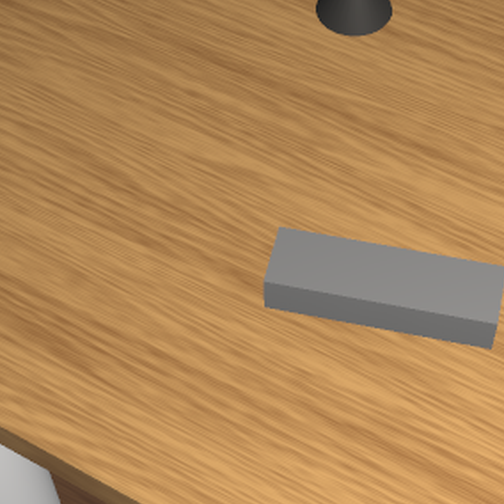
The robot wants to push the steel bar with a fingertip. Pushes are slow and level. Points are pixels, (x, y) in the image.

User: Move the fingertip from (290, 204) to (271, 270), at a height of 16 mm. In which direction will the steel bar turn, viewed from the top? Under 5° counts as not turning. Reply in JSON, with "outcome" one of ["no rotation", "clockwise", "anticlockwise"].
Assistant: {"outcome": "anticlockwise"}
